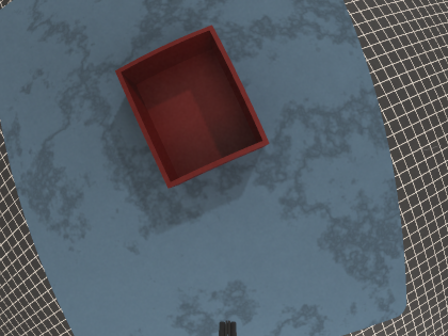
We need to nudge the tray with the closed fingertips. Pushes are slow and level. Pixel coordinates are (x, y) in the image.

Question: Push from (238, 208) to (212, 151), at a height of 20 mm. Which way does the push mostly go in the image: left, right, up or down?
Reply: up

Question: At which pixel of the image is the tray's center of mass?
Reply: (193, 109)

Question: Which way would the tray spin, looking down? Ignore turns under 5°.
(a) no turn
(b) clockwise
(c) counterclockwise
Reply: a
